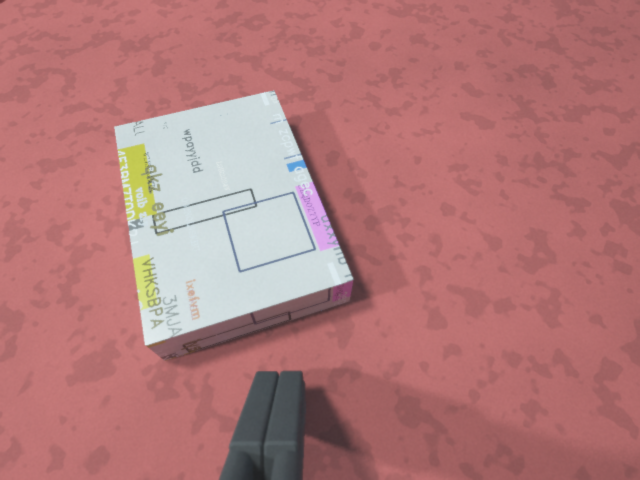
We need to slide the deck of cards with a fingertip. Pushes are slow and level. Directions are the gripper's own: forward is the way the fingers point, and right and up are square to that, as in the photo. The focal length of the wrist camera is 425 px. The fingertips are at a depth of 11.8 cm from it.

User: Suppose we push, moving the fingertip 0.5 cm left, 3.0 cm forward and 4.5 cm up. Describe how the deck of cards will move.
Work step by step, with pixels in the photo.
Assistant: The push goes from (279, 397) to (269, 229).
In the photo, it goes mostly up.
The center of mass is at (226, 209).
The push's line passes right of the center of mass.
Pushing up, right of the center of mass, turns it counterclockwise.
Answer: It slides, and turns counterclockwise by about 15° (seen from above).
